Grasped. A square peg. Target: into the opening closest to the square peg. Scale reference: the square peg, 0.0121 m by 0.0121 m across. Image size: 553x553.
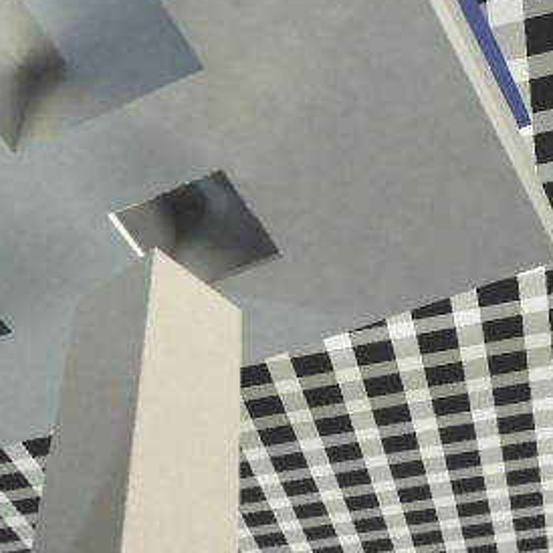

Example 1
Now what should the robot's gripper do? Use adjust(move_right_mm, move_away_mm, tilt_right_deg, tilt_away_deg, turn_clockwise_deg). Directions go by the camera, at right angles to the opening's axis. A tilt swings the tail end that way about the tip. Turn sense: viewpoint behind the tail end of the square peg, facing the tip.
adjust(3.9, 0.9, 2, -1, 17)
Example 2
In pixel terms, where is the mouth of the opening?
[196, 236]
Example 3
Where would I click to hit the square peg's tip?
[158, 307]
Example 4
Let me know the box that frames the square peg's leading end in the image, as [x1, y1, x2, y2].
[76, 246, 241, 362]
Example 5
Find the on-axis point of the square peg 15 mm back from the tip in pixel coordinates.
[145, 429]
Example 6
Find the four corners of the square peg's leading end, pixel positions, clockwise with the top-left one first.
[76, 304], [155, 246], [241, 310], [161, 362]
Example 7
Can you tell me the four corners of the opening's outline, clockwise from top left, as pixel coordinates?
[113, 216], [221, 172], [278, 255], [173, 294]
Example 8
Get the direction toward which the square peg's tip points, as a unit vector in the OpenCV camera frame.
[0.11, -0.56, 0.82]
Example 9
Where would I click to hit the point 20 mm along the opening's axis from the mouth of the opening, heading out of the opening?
[194, 376]
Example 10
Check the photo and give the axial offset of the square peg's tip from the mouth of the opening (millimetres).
12.1
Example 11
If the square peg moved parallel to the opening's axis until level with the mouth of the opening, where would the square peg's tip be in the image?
[162, 228]
